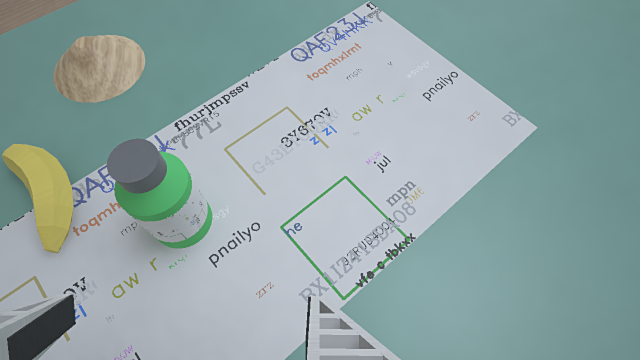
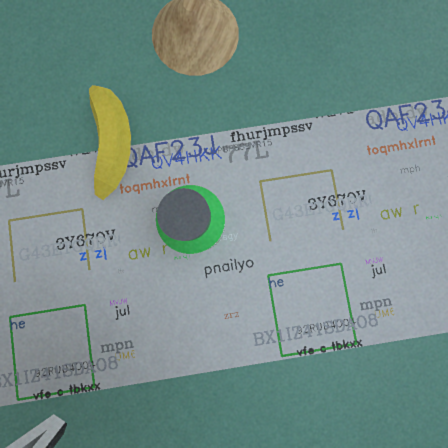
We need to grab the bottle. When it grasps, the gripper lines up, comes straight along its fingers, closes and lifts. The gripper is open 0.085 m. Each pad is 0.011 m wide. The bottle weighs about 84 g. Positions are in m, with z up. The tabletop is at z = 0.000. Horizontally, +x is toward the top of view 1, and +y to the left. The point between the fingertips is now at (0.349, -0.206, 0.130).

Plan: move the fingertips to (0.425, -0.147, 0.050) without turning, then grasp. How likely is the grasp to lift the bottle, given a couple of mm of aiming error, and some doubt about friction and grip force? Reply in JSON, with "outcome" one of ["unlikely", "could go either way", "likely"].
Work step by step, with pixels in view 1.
Open fingertips: (83, 205) and (218, 206)
Their height above the table: 0.050 m
Way in: clear.
The fingers overlap it by 0.022 m from their tips.
Width at the pads: 0.042 m
Once gripped, the pads press on it about 15° from head-on.
Weight: about 84 g
Center of mass: (164, 198)
The pads can hold that.
Answer: {"outcome": "likely"}

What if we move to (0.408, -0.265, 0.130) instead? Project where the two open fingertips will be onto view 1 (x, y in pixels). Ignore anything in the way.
(251, 168) and (447, 170)

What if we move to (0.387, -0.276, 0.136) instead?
(270, 206) and (484, 208)

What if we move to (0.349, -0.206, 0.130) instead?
(74, 309) and (308, 311)

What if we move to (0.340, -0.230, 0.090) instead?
(173, 344) and (364, 346)

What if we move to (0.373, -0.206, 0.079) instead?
(143, 277) and (310, 279)

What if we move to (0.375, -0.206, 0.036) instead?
(171, 290) and (311, 291)

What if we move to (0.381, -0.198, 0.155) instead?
(39, 201) and (284, 203)

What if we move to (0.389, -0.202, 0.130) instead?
(92, 208) and (299, 210)
